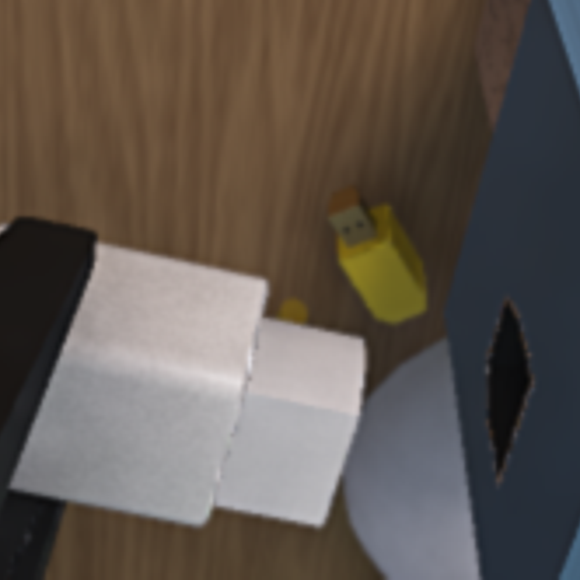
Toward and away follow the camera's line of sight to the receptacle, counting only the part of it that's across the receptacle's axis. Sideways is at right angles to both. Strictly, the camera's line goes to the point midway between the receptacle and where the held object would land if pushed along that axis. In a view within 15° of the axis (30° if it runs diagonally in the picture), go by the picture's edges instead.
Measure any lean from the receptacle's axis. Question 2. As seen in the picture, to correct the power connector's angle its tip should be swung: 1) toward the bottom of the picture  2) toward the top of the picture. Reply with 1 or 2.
2
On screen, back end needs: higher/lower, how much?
Lower, 10°
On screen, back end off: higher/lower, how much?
Higher, 10°
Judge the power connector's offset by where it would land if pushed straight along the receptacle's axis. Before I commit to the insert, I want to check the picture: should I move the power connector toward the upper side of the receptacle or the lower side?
Move it toward the upper side in the picture.
